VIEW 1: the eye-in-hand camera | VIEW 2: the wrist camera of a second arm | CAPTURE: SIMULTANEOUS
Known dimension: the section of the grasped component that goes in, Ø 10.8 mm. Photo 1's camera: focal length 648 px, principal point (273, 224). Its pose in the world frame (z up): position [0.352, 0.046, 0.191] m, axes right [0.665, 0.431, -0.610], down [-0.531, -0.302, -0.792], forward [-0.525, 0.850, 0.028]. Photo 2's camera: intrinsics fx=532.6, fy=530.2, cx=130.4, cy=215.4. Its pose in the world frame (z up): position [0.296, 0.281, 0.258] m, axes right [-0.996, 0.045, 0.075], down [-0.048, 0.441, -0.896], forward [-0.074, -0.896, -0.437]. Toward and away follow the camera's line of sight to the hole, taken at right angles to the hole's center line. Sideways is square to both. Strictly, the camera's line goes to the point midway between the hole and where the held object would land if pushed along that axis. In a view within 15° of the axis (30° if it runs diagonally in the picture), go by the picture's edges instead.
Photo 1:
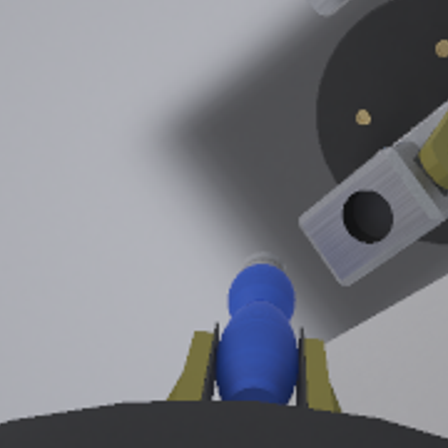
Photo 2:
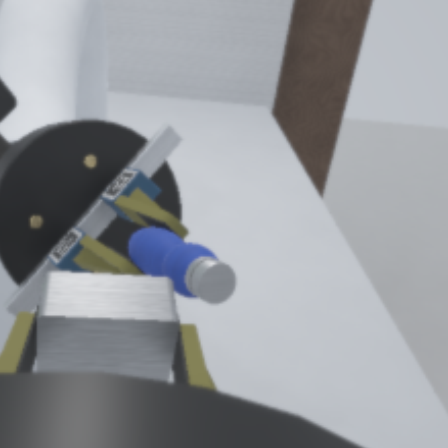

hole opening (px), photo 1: (367, 216)
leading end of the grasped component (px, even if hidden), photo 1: (263, 271)
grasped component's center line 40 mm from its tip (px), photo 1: (256, 368)
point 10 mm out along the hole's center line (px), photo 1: (348, 226)
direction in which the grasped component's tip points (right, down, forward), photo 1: [0.02, -0.37, 0.93]
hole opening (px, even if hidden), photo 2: (99, 299)
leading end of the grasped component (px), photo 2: (218, 283)
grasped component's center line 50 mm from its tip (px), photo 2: (142, 245)
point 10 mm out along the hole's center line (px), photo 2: (100, 273)
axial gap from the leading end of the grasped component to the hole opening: 3.2 mm
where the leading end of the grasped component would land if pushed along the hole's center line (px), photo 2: (220, 292)
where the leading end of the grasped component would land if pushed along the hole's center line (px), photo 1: (270, 268)

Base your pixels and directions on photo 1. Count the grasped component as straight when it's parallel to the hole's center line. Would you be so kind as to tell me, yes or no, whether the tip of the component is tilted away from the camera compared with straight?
Yes

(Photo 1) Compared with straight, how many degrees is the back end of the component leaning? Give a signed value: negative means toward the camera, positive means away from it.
-22°

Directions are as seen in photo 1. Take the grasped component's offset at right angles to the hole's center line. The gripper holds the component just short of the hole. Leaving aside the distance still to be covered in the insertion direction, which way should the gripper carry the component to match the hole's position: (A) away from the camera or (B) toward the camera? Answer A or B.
B

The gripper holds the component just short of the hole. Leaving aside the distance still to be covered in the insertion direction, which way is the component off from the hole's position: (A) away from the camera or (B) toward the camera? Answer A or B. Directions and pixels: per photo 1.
A

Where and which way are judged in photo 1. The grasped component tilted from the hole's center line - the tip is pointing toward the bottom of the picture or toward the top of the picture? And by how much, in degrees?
up, 22°

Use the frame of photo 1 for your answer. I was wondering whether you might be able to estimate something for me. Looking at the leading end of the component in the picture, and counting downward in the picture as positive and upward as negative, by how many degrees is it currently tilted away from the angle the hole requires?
-22°

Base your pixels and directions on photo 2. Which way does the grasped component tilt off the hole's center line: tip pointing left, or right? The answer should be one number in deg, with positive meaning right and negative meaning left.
21

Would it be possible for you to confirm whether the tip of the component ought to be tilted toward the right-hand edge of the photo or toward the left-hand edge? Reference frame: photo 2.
It ought to be tilted toward the left-hand edge.
